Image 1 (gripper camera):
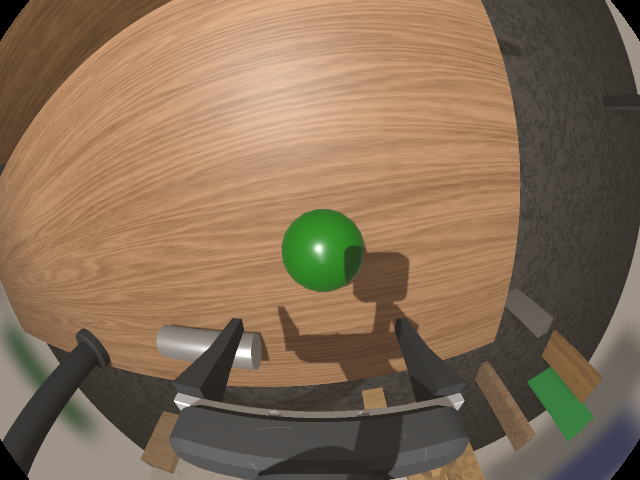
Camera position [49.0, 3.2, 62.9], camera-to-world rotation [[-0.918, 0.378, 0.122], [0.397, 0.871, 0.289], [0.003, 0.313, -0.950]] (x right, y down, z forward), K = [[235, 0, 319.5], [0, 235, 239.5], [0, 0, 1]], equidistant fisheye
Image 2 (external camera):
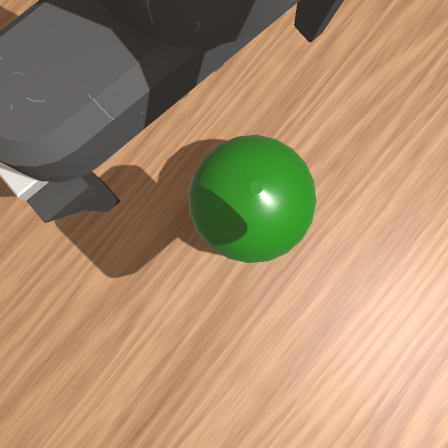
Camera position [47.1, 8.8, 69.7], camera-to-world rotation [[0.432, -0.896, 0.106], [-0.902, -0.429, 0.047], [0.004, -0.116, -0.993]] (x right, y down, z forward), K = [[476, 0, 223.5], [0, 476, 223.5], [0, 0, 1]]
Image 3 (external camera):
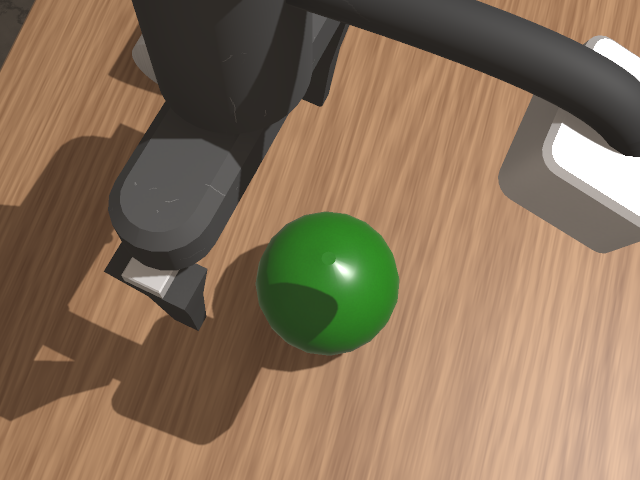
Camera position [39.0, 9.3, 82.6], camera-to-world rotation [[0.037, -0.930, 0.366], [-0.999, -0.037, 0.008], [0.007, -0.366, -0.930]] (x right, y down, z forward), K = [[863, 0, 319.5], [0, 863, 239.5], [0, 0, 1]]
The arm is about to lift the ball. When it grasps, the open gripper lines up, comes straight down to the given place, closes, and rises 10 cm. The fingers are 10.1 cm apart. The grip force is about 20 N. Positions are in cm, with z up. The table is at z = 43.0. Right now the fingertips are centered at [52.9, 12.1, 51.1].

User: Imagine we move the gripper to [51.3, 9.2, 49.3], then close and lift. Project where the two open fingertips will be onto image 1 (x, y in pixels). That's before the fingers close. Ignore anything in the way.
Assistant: [247, 266] and [399, 266]

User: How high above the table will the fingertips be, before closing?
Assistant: 6.3 cm

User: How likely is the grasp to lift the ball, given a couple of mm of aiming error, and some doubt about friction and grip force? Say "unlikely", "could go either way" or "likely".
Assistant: unlikely
